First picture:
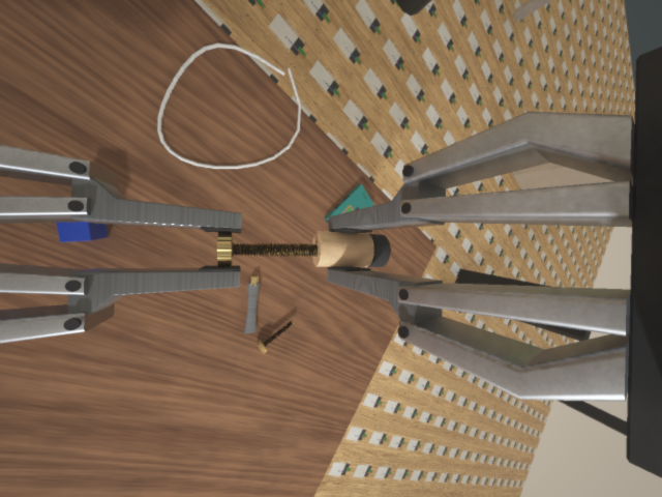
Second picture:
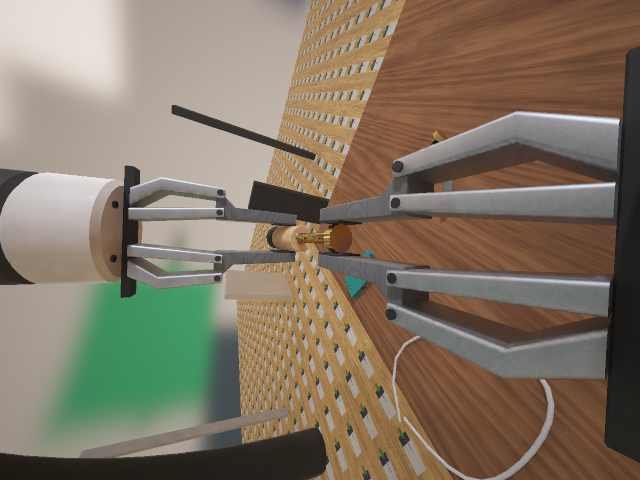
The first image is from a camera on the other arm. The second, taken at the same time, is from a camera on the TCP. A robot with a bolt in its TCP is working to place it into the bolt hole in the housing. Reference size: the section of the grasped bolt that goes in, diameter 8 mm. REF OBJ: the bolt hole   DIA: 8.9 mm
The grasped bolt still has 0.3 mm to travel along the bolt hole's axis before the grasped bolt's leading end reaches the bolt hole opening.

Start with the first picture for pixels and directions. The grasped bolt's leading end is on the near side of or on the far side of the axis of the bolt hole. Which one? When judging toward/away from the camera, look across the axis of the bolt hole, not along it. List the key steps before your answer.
The first picture: leading end at (316,250), bolt hole at (316,248)
The second picture: leading end at (299,237), bolt hole at (301,238)
Let g be the gap along the axis, d the offset away from the first picture's camera, and s the offset downward in the first picture
s ≈ 0.8 mm
In the first picture it looks -0.4 mm out along the axis: 0.97 g + 0.25 d = -0.4
In the second picture it looks -2.2 mm out along the axis: 0.55 g + 0.84 d - 0.02 s = -2.2
Solving: g = 0.3 mm, d = -2.8 mm
Answer: near side
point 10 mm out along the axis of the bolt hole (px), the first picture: (300,248)
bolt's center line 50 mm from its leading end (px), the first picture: (226,249)
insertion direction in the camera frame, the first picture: [0.95, 0.03, 0.31]
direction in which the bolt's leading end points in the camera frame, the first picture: [0.93, 0.01, 0.36]
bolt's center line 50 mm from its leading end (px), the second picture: (337,238)
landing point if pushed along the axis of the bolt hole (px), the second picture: (299,237)
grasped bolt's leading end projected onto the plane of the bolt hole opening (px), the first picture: (317,250)
